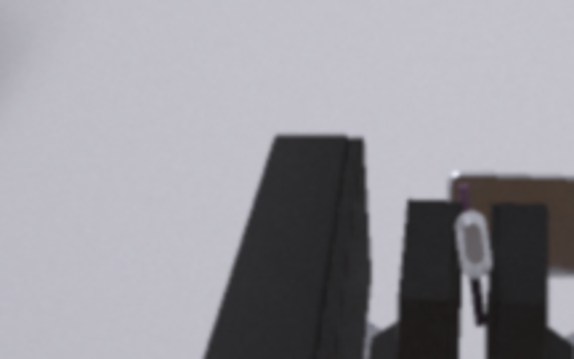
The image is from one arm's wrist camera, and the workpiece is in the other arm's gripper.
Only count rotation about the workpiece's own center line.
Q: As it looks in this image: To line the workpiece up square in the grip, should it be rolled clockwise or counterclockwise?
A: clockwise
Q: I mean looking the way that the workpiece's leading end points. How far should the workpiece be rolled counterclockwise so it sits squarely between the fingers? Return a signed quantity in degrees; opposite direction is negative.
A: 10
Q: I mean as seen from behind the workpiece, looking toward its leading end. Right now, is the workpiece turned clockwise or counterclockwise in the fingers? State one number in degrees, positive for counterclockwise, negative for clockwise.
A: -10
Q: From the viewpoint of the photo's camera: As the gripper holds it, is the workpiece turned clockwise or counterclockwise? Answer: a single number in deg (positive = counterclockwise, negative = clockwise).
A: 10
